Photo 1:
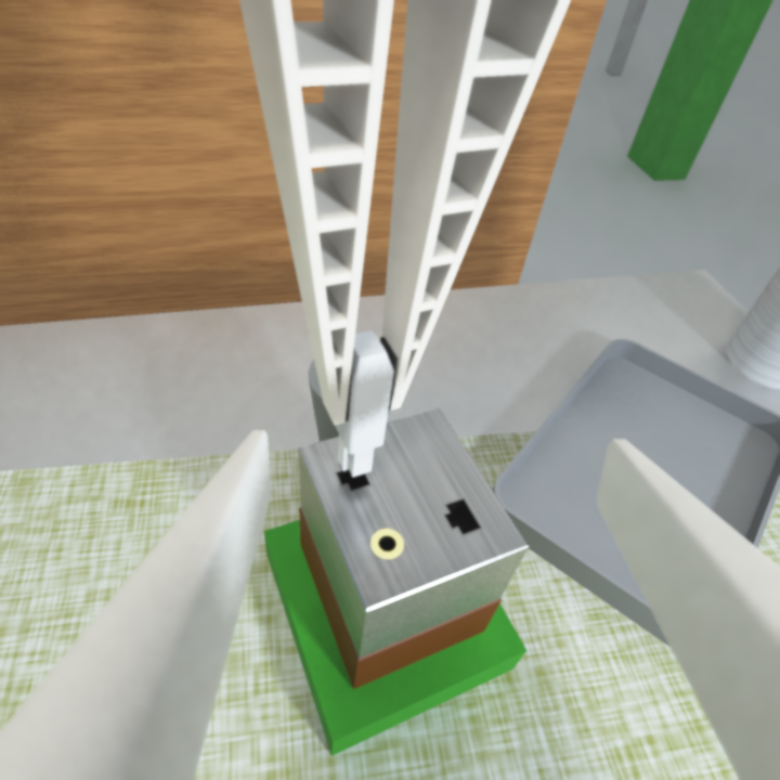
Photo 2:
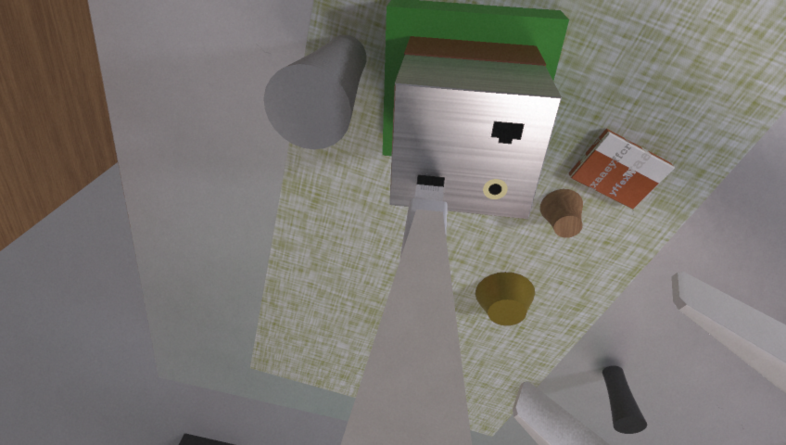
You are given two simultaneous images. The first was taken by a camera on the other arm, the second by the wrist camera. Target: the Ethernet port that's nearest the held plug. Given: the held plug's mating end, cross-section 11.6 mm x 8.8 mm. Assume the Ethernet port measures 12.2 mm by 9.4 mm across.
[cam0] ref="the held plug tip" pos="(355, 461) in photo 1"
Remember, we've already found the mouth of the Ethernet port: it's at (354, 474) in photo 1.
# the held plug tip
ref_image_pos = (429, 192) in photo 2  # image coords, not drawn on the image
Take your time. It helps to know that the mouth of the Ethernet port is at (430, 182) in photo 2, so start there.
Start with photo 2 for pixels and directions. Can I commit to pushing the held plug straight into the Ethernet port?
Yes. It's lined up and straight, so slide it straight in.
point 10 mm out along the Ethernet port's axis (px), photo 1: (355, 456)
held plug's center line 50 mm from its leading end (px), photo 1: (365, 353)
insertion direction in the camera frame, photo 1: [-0.09, 0.68, 0.73]
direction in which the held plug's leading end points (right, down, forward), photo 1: [-0.10, 0.68, 0.72]
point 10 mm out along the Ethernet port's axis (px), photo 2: (429, 195)
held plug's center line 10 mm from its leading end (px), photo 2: (428, 204)
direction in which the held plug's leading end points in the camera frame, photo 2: [0.11, -0.57, 0.81]
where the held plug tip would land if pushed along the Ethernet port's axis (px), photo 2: (430, 182)
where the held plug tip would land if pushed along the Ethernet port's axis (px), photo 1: (354, 474)
